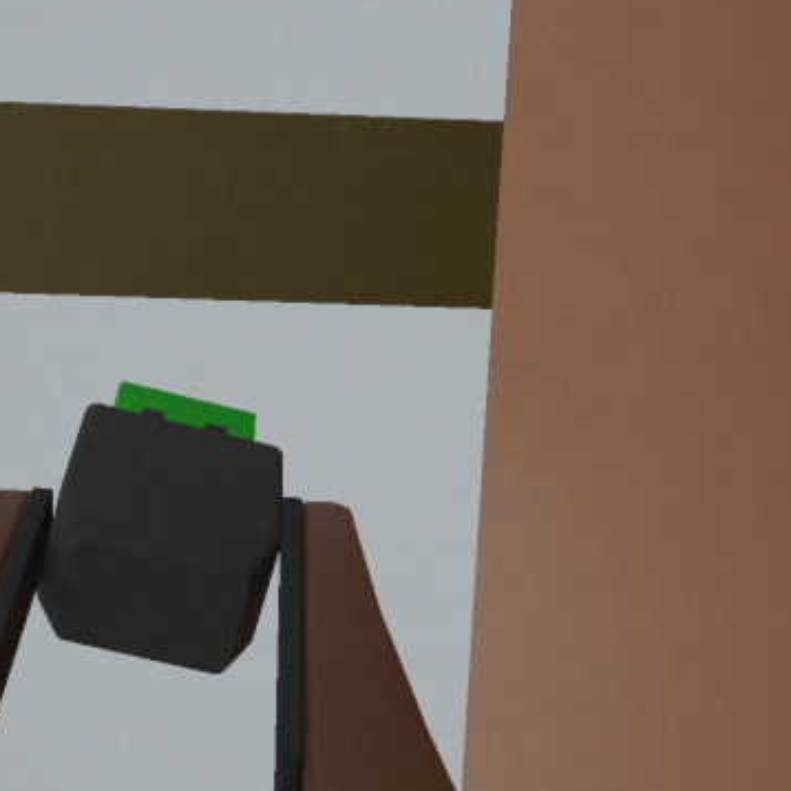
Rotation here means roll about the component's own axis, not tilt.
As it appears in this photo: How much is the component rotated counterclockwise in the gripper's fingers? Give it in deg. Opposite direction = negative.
-13
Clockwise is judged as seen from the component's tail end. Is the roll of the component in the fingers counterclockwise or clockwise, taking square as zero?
clockwise
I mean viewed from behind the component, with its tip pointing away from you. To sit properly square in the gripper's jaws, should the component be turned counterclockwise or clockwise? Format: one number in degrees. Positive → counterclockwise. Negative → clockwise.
+13
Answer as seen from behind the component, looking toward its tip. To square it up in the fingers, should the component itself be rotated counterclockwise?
yes
